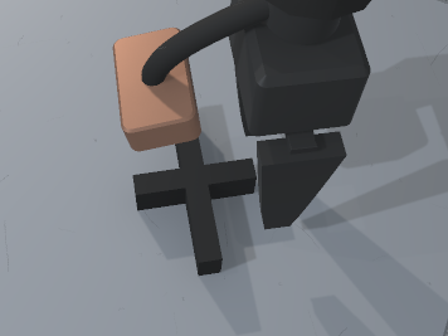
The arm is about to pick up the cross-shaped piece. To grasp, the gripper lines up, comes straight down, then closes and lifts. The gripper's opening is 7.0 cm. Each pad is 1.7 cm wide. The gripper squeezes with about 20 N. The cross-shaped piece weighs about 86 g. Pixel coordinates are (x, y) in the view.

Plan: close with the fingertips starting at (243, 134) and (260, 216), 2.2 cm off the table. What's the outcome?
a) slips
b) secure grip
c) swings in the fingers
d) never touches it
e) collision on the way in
b
